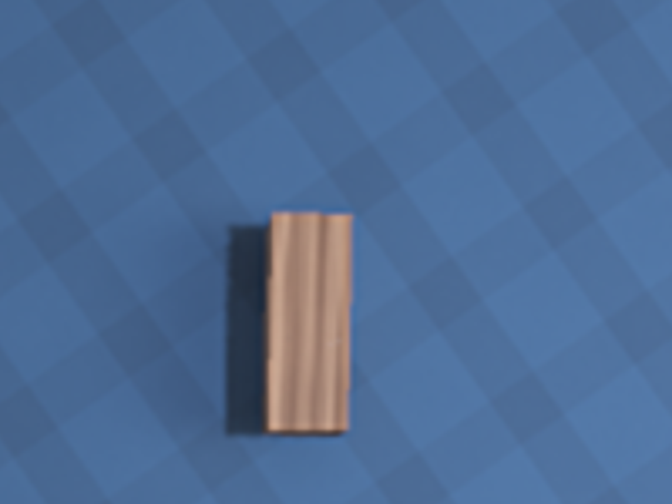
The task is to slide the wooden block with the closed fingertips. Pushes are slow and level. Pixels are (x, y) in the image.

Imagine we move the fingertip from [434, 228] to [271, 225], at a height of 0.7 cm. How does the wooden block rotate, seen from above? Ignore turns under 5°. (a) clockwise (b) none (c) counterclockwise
c
